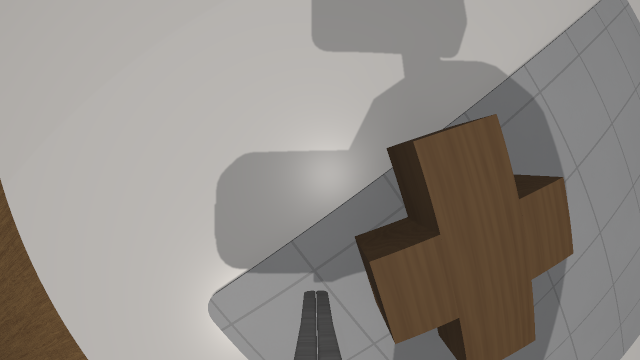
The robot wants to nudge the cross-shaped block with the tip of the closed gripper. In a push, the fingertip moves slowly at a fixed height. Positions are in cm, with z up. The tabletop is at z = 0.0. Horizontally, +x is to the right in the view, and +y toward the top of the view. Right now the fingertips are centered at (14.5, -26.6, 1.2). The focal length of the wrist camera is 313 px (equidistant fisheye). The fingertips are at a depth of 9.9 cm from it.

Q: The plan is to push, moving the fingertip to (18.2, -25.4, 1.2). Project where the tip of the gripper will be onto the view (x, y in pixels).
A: (426, 261)

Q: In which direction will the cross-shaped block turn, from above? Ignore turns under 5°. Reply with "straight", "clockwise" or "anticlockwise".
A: straight
